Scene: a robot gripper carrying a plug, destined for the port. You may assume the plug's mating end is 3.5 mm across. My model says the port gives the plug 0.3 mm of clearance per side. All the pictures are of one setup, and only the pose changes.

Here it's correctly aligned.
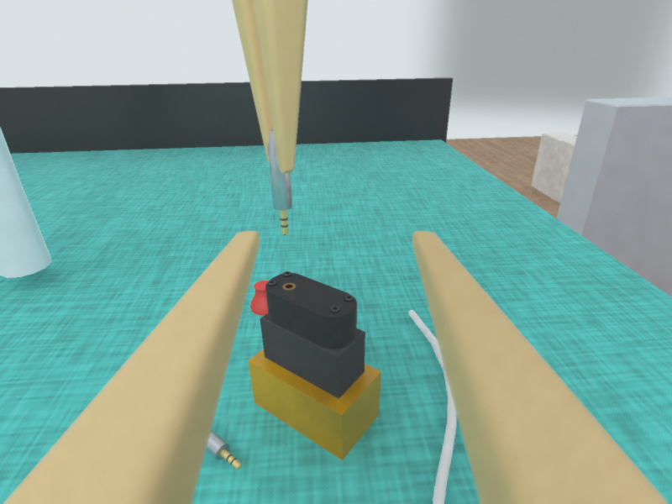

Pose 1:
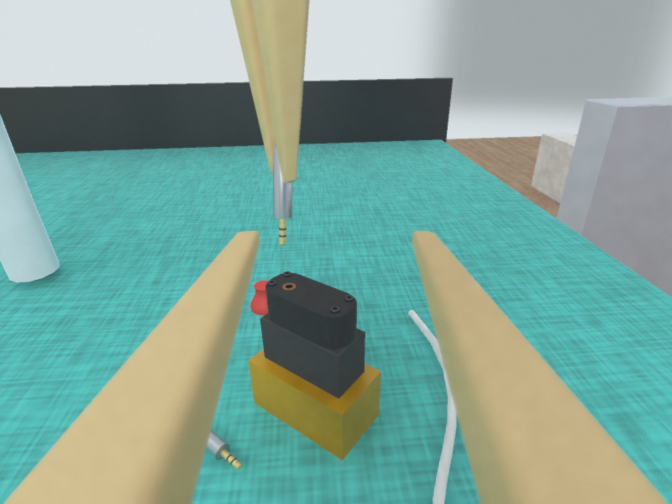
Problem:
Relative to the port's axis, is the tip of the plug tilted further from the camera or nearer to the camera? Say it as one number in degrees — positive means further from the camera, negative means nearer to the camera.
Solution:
-8
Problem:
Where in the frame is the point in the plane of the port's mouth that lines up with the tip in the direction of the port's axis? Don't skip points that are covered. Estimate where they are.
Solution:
(286, 287)
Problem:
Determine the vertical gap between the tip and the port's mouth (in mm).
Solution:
25

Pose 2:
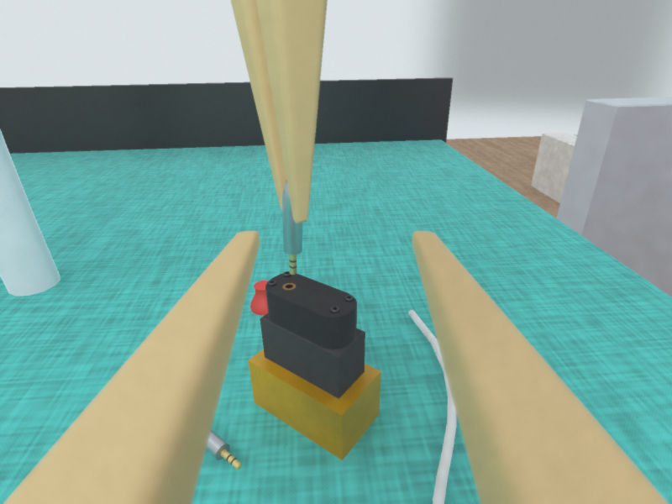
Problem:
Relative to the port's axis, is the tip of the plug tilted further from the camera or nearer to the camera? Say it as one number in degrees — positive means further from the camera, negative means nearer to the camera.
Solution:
6
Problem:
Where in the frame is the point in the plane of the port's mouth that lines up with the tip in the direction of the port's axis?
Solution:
(294, 290)
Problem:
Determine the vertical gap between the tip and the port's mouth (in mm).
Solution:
10

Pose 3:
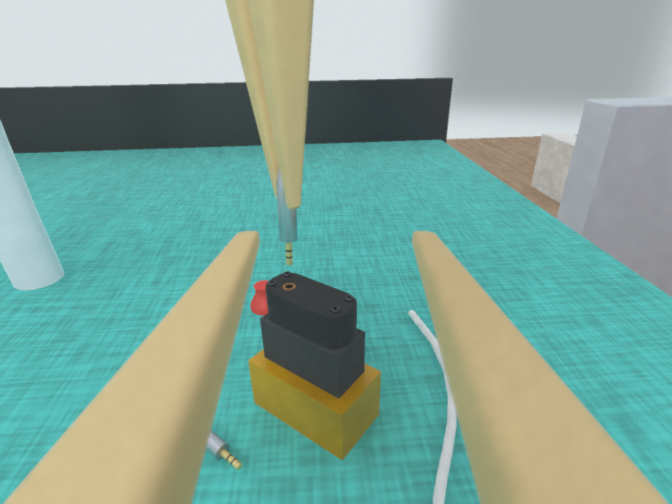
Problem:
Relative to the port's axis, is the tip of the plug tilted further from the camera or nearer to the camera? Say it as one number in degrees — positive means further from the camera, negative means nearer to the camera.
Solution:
-1
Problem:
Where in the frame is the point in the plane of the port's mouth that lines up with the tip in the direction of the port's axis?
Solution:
(291, 286)
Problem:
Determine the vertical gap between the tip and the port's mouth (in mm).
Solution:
13

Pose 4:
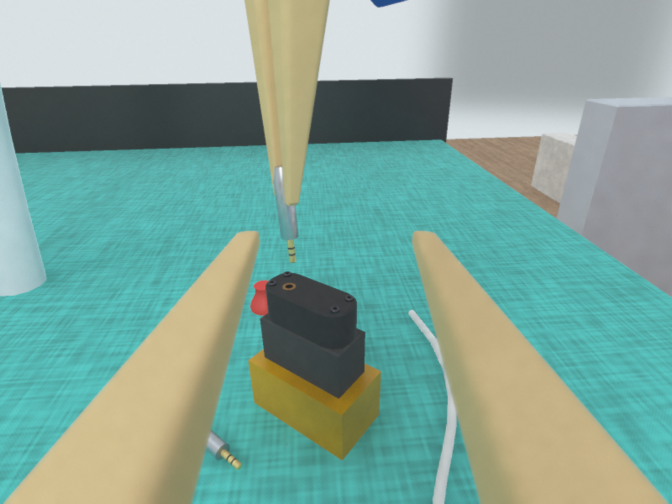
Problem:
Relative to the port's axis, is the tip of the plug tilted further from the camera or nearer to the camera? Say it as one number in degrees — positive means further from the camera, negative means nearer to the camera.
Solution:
-4
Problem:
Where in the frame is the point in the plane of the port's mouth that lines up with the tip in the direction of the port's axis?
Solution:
(294, 282)
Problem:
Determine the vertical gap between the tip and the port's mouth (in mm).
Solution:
12

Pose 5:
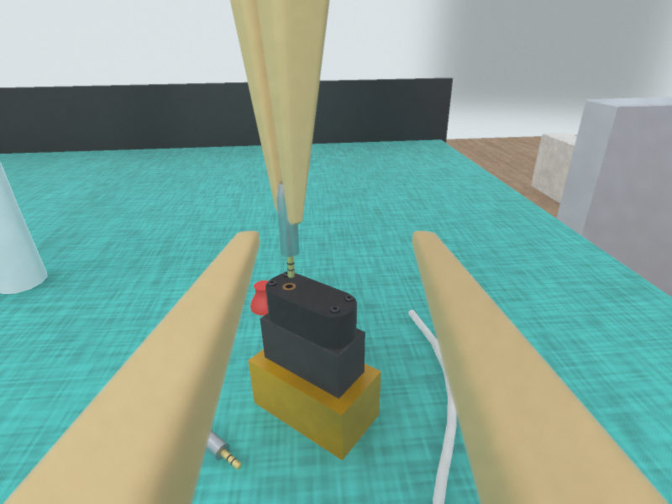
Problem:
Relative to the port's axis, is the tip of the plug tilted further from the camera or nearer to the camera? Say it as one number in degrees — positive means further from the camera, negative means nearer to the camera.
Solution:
2
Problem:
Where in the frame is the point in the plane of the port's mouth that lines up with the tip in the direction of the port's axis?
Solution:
(292, 290)
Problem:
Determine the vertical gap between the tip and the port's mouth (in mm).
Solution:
8

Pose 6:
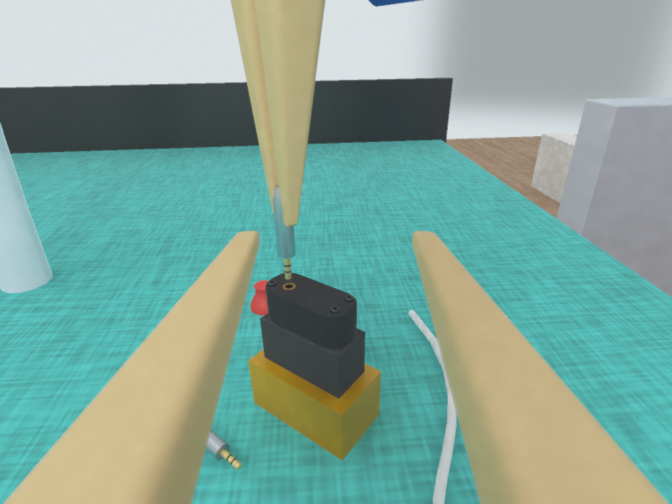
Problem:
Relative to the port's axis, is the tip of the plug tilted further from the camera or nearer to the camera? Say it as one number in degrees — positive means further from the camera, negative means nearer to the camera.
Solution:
0
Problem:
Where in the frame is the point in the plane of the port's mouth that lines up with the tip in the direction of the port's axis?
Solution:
(289, 286)
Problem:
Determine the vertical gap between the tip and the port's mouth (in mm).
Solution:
5

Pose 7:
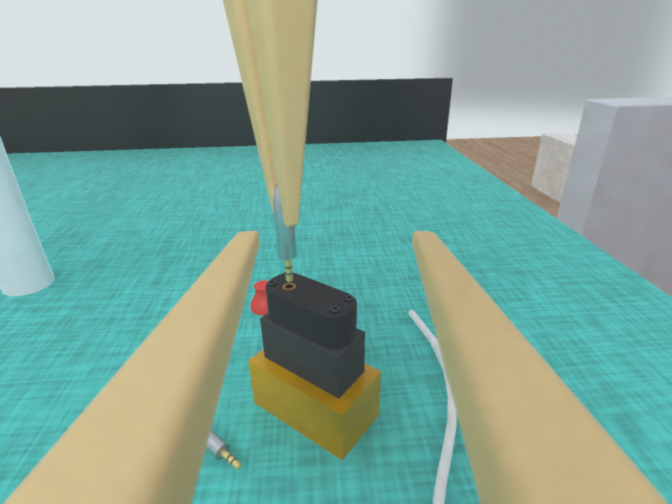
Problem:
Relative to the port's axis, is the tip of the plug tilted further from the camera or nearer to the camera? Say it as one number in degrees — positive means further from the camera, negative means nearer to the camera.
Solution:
-1
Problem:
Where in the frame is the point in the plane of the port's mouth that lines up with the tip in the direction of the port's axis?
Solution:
(290, 292)
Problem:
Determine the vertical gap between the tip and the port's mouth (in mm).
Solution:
7
